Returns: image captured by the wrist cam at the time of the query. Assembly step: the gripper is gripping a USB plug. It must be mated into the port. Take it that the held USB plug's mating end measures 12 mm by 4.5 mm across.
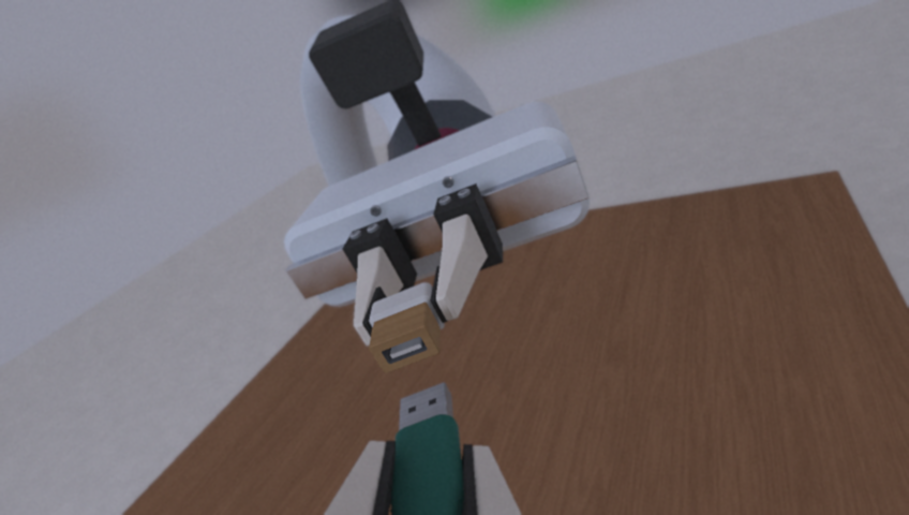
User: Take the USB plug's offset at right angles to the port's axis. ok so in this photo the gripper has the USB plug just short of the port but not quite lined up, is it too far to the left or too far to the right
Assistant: too far to the right
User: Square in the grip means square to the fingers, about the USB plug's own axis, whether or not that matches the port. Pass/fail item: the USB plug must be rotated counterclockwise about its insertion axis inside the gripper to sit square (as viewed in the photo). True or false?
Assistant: False
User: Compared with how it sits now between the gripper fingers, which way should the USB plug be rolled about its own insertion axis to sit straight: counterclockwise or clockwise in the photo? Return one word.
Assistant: clockwise
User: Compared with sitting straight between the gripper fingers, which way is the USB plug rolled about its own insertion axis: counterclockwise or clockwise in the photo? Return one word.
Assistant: counterclockwise
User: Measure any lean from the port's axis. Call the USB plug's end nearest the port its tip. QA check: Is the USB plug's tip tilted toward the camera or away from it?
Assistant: The tip is tilted 3° away from the camera.
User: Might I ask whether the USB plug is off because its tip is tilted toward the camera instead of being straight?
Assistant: No
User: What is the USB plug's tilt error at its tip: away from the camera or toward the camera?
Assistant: The tip is off by 3° away from the camera.
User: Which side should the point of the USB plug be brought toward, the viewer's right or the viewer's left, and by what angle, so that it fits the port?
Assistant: The viewer's right, 2°
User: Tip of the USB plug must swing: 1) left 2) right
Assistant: 2
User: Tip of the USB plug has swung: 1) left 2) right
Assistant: 1
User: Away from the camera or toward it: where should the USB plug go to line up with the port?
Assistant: Away from it
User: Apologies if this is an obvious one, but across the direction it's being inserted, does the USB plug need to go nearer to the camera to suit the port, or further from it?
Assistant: further
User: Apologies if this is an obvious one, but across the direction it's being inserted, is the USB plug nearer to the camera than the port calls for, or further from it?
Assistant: nearer
